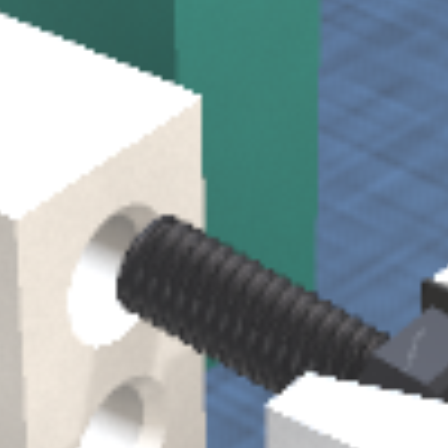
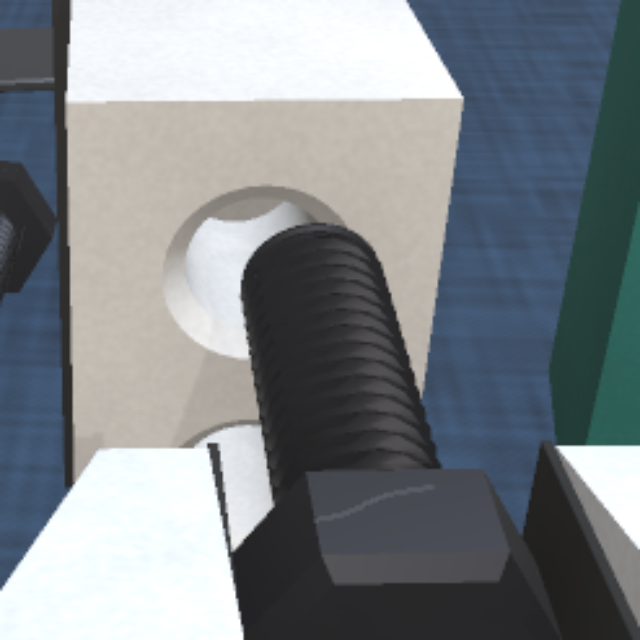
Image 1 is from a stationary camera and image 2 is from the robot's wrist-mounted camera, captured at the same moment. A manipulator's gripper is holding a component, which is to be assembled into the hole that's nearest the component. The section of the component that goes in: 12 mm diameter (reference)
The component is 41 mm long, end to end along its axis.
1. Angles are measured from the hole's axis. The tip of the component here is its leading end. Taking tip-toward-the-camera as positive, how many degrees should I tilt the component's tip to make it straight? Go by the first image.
-6 degrees
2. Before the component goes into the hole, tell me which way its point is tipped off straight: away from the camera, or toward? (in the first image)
Toward
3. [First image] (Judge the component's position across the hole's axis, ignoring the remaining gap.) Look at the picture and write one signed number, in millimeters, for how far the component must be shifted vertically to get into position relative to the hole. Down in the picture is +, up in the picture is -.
+2.8 mm
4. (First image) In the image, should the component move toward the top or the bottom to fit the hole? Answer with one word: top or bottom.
bottom
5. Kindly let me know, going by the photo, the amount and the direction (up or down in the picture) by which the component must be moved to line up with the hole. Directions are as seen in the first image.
Down, 2.8 mm
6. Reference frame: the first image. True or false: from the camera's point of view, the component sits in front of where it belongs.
False
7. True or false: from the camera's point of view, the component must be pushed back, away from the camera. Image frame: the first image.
False
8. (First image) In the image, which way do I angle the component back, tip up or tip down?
Tip down
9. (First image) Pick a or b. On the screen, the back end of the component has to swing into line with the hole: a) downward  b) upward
b
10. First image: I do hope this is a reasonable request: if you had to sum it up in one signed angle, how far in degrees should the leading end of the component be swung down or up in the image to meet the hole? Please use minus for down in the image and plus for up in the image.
-5°
